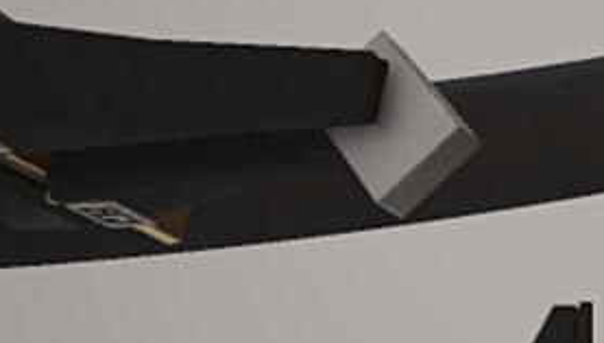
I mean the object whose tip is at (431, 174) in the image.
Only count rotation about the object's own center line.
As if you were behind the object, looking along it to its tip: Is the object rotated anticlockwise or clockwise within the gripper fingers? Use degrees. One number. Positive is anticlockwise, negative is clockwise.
-4

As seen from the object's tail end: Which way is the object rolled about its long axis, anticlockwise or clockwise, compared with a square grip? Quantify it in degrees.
clockwise, 4°
